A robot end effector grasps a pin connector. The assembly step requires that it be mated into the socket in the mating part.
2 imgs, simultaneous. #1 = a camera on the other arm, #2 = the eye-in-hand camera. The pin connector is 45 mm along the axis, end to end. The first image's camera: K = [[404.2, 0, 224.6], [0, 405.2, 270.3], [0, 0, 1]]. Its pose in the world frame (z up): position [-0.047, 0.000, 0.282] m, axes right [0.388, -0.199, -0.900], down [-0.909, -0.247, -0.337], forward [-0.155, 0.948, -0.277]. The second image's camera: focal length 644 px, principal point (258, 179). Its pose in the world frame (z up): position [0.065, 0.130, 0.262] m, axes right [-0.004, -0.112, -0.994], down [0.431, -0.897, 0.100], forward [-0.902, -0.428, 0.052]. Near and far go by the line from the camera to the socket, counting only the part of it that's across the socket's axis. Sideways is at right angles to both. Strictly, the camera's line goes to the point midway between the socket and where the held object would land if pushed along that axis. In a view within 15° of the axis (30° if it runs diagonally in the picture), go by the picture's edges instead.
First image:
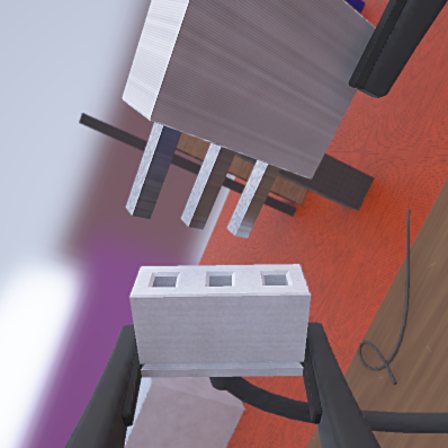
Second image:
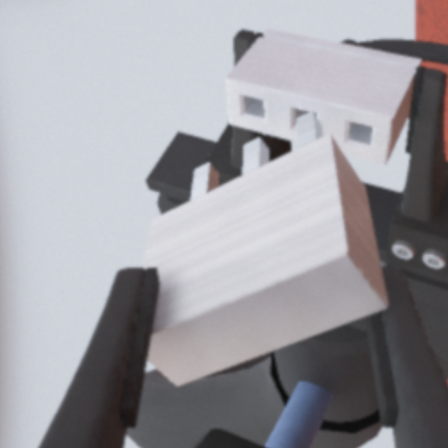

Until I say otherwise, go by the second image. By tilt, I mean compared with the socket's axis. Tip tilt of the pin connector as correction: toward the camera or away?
As correction, the tip should be tilted 16.1° toward the camera.
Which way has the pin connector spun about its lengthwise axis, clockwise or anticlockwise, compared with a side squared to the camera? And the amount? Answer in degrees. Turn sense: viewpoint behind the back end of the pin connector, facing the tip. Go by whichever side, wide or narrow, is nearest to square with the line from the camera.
anticlockwise, 32.5 degrees
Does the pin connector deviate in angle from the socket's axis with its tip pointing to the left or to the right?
left
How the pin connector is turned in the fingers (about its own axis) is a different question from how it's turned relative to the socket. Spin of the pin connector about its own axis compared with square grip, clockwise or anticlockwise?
anticlockwise
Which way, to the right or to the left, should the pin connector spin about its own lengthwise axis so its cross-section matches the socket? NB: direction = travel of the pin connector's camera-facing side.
right
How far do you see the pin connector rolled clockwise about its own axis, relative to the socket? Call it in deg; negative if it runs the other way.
-30.8
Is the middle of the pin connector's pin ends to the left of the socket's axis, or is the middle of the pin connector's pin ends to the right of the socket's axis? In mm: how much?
left, 5.3 mm
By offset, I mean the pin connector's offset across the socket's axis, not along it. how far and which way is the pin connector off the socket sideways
5.3 mm left
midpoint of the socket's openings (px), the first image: (220, 278)
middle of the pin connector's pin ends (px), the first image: (192, 224)
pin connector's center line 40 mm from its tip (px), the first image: (280, 10)
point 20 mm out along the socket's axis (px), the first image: (218, 188)
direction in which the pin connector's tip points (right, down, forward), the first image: [-0.40, 0.84, 0.36]
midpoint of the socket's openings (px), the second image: (304, 121)
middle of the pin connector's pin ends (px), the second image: (256, 147)
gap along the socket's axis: 12.3 mm
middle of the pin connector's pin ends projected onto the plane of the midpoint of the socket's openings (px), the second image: (280, 112)
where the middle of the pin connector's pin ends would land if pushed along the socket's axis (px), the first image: (195, 276)
